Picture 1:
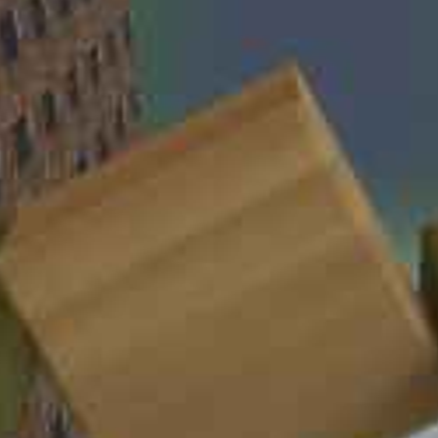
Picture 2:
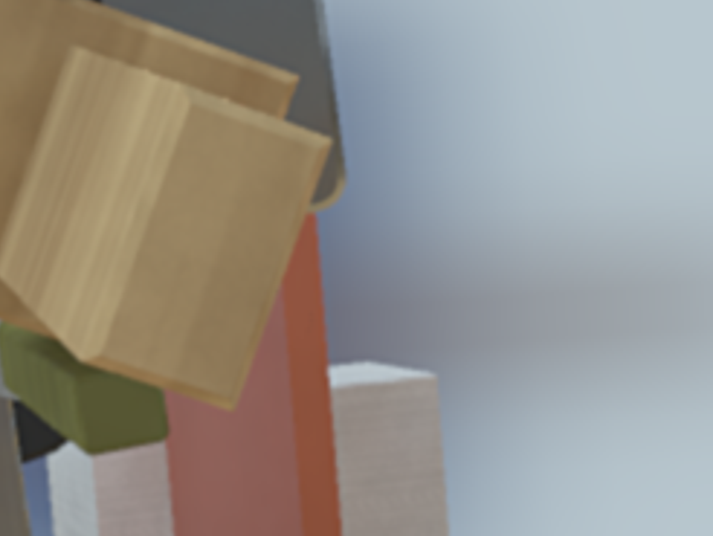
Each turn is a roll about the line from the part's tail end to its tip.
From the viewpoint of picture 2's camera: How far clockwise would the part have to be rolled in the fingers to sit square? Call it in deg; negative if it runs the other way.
-28
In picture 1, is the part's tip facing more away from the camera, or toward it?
Away
